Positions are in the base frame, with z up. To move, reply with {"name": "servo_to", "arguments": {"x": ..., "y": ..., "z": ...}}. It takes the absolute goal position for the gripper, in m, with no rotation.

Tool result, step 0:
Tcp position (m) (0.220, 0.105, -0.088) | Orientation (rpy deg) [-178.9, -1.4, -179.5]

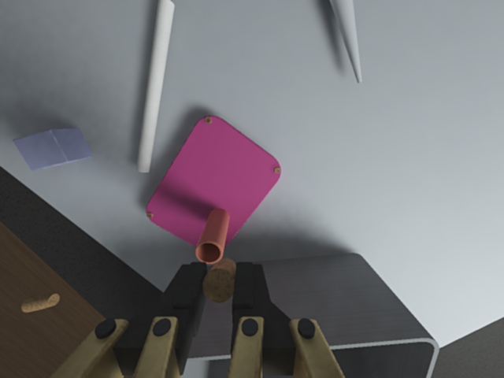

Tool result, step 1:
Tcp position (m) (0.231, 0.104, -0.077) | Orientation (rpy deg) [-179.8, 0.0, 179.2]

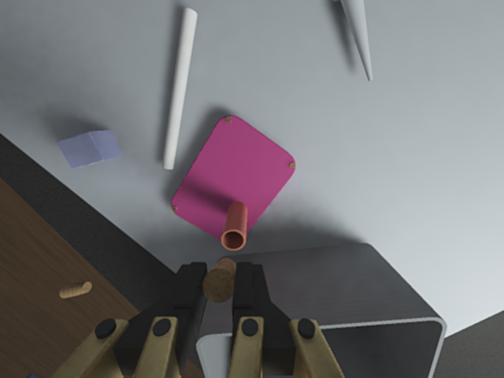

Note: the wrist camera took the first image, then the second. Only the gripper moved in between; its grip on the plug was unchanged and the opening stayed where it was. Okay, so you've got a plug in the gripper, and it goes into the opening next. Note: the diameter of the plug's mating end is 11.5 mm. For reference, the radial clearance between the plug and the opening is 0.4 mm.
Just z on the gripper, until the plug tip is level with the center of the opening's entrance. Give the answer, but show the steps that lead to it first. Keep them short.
Now at (0.231, 0.104, -0.077)
Move by (0.000, 0.000, -0.022)
x: 0.231 + 0.000 = 0.231
y: 0.104 + 0.000 = 0.104
z: -0.077 - 0.022 = -0.099
Answer: {"name": "servo_to", "arguments": {"x": 0.231, "y": 0.104, "z": -0.099}}
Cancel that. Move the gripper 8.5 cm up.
{"name": "servo_to", "arguments": {"x": 0.231, "y": 0.104, "z": 0.008}}
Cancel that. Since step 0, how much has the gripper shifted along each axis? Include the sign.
(0.011, -0.001, 0.011)
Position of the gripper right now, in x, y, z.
(0.231, 0.104, -0.077)
